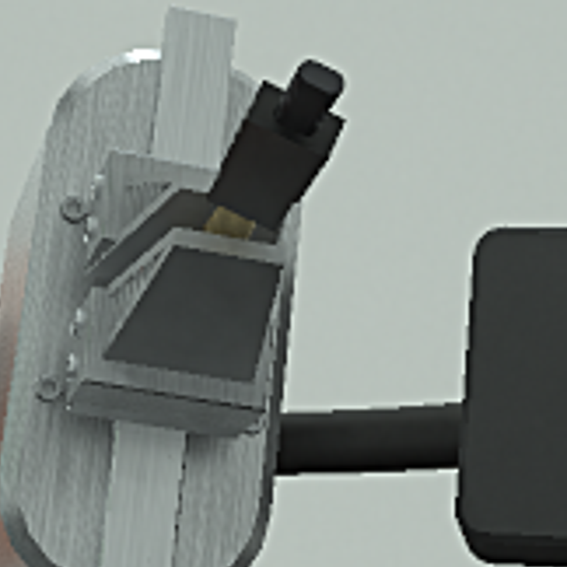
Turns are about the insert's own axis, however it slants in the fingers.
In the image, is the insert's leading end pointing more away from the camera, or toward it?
Toward

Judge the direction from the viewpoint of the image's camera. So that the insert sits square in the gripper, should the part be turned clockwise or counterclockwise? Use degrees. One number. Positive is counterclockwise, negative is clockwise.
17

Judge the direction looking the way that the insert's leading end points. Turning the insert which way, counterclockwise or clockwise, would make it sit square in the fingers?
Clockwise
